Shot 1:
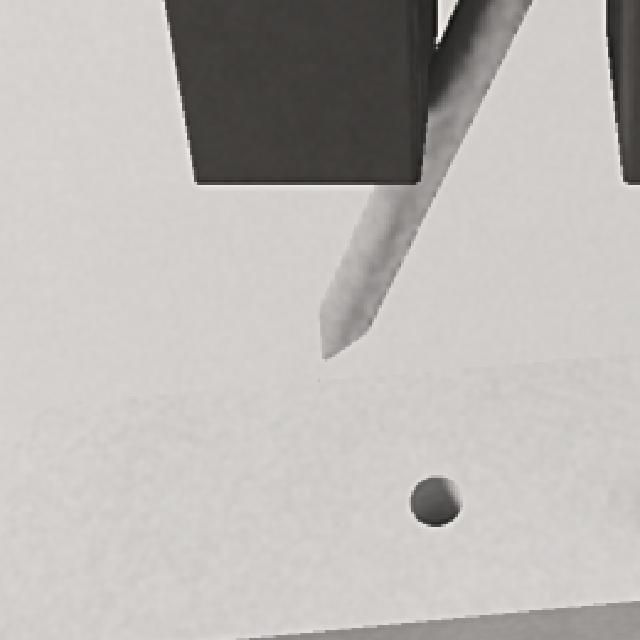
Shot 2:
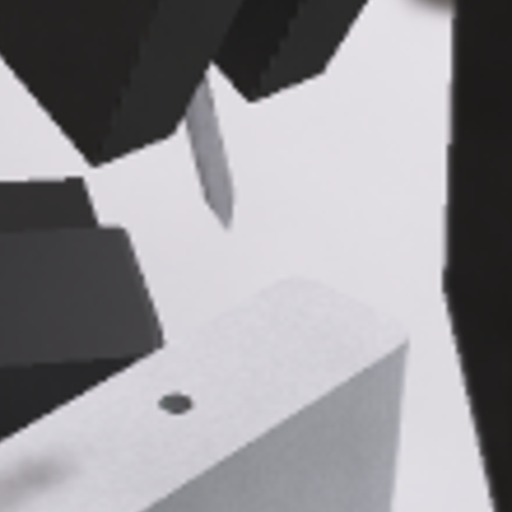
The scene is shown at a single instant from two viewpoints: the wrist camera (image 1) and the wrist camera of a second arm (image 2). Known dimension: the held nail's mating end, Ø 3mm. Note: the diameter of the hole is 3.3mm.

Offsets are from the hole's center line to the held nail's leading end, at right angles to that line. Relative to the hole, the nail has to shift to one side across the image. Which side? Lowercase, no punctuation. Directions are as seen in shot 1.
right
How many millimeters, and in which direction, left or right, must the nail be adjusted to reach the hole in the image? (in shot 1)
5.4 mm, right
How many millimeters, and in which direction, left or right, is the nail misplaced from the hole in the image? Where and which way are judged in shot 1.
5.4 mm, left
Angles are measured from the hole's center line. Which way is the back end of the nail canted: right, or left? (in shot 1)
It's canted right.
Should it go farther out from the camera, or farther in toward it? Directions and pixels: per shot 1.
Farther in toward the camera, 1.2 mm.
